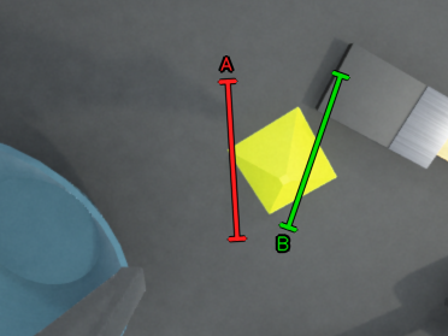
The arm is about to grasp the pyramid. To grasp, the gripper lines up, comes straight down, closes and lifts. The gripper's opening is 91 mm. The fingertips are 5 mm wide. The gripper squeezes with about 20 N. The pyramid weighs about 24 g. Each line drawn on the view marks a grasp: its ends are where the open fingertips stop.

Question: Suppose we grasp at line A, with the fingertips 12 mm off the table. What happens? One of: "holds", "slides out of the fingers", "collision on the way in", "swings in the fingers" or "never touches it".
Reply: never touches it
